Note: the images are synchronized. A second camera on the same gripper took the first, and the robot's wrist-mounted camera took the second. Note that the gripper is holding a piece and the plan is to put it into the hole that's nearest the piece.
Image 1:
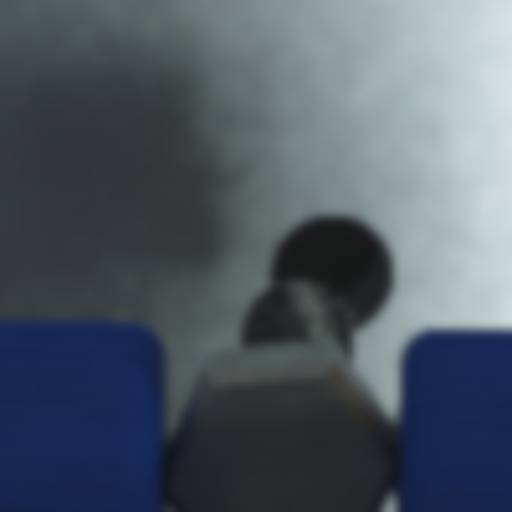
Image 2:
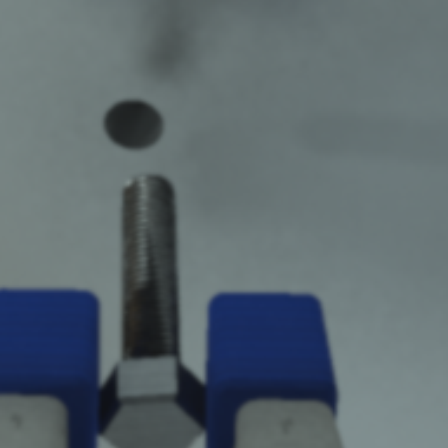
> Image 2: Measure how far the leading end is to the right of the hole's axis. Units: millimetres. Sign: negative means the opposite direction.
2.3

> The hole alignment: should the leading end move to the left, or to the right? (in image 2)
left

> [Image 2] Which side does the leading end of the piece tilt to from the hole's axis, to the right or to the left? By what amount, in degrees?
6 degrees left

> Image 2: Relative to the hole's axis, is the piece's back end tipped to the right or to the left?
right

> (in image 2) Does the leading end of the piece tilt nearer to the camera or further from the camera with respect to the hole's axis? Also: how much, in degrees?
3 degrees nearer

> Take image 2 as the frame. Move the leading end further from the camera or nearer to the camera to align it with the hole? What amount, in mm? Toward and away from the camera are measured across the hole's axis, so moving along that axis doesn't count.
0.5 mm further
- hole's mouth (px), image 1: (332, 275)
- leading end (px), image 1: (297, 334)
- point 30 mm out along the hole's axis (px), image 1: (394, 447)
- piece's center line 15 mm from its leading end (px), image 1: (289, 402)
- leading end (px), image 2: (148, 192)
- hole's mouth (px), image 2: (133, 125)
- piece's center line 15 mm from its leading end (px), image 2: (150, 310)
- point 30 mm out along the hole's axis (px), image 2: (101, 338)
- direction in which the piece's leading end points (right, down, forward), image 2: [0.00, -0.72, 0.69]
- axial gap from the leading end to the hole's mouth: 10.7 mm
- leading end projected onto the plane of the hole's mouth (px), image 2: (157, 124)
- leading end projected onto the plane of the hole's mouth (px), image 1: (282, 281)

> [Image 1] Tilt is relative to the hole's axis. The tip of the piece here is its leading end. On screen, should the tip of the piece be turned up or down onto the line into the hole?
up

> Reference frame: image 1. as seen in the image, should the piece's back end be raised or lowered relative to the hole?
it should be lowered.

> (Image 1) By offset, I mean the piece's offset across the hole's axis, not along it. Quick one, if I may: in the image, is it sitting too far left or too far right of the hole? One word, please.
left

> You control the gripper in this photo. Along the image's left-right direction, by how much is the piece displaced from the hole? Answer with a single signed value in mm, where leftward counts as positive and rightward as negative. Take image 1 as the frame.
+2.3 mm
